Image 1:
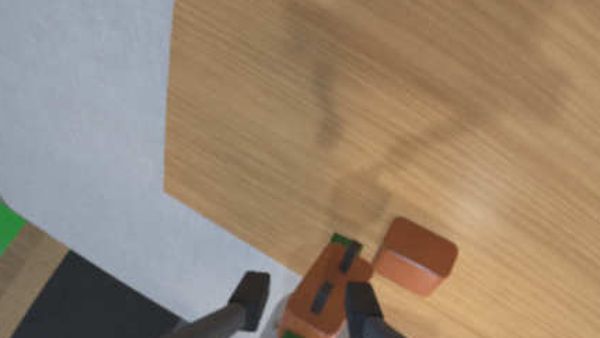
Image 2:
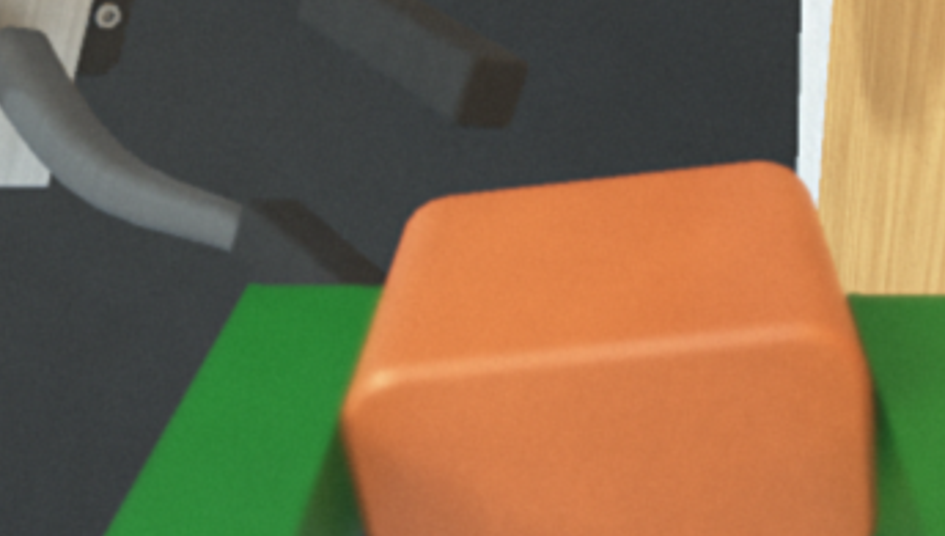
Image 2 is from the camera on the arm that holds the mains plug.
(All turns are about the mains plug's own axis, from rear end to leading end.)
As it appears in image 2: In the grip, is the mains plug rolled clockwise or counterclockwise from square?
Counterclockwise

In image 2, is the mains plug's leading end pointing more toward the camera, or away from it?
Away

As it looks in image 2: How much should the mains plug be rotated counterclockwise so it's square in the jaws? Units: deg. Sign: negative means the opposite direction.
-8
